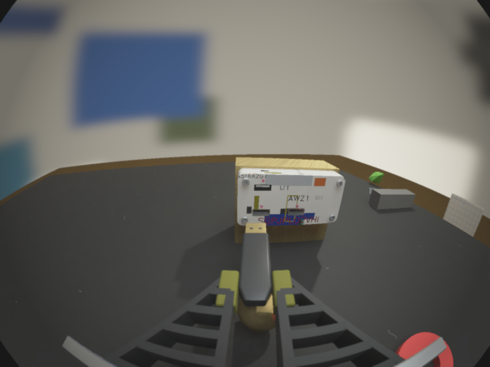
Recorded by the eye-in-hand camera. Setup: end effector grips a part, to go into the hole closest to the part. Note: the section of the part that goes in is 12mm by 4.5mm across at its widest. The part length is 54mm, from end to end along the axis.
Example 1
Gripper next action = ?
Swing the part's tail end 5.3° right and 3.0° towards the camera, pivoting on its tip. Turn it 3.3° clockwise, as seen from its tail end. Shift the part 5 mm right and 4 mm away from the camera. Then slide it straight in.
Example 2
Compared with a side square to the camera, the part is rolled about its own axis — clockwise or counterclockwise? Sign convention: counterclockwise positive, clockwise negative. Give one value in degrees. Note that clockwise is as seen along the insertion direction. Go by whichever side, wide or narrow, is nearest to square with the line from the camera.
0.2
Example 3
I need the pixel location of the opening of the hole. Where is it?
[261, 212]
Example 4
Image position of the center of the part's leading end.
[255, 225]
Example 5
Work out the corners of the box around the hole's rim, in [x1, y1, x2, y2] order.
[252, 209, 269, 215]
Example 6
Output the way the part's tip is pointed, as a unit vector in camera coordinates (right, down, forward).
[0.04, -0.39, 0.92]
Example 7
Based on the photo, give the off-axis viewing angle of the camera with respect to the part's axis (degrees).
36.5°
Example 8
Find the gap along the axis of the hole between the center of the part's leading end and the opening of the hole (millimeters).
23 mm
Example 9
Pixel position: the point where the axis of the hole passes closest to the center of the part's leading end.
[265, 229]
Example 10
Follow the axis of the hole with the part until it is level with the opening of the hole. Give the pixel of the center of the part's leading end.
[253, 208]
